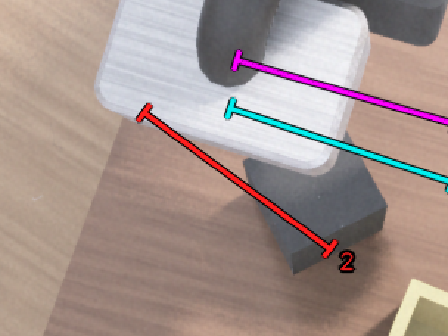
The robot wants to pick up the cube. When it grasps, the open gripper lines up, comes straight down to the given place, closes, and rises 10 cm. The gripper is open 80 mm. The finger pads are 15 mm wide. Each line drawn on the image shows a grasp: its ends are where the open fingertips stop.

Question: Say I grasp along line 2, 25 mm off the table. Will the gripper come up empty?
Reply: Yes.
